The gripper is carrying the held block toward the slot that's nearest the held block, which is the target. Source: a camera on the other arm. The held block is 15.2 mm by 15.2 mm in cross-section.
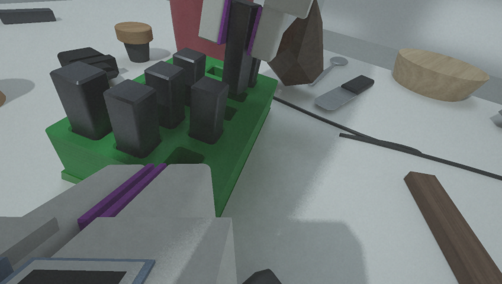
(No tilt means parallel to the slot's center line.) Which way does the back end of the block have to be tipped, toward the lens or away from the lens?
Toward the lens

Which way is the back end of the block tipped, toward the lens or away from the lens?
Away from the lens

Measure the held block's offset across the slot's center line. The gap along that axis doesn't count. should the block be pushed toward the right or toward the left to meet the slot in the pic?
toward the right

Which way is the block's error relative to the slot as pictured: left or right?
Left

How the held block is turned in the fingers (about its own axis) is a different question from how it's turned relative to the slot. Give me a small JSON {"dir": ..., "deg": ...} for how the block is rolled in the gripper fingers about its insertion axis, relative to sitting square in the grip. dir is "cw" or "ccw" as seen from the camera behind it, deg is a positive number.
{"dir": "cw", "deg": 13.8}

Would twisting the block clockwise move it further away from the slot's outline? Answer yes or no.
Yes

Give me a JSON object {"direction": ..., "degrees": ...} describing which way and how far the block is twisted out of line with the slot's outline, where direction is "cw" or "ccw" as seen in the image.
{"direction": "cw", "degrees": 13.7}

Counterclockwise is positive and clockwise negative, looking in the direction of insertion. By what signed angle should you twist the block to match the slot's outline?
+13.7°
